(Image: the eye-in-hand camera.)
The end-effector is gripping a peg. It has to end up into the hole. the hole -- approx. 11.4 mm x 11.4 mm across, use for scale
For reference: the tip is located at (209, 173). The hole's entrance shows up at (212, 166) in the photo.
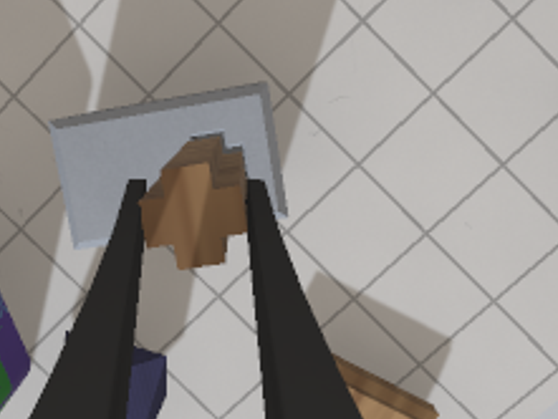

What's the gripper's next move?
It's lined up and straight, so guide it straight in.
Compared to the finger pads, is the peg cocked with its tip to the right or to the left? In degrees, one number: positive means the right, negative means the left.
+3.9
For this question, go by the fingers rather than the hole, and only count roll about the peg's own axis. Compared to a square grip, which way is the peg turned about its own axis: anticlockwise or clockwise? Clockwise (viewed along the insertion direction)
Anticlockwise
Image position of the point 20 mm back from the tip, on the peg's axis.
(201, 193)
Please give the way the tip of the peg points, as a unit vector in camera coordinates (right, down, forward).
[0.08, -0.16, 0.98]
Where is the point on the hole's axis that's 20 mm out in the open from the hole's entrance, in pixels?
(206, 183)
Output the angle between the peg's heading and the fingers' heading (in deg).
22.1 degrees
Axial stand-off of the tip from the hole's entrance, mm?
Unclear from nearly end-on: about 4 to 17 mm. A look from the side would help.
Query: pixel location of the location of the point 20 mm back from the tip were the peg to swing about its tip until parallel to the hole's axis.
(201, 194)
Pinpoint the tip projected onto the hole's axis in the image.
(209, 174)
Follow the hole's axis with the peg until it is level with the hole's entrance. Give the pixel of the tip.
(212, 165)
